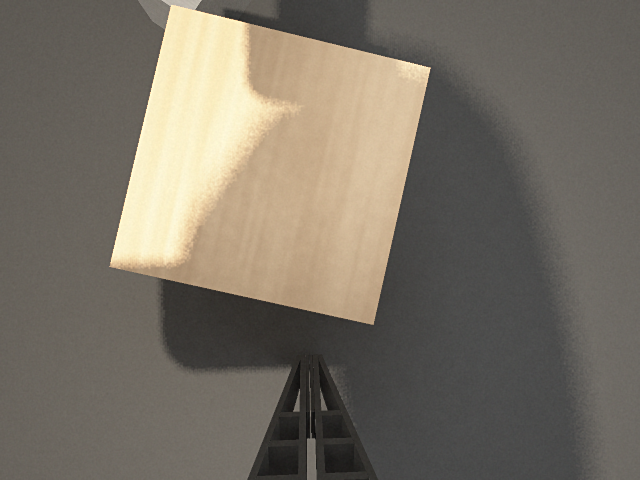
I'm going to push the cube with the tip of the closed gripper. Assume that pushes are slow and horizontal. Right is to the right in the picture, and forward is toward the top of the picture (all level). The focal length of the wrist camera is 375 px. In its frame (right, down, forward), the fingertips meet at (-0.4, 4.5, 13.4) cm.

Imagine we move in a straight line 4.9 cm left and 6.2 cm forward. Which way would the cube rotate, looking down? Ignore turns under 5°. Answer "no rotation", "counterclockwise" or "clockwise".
clockwise
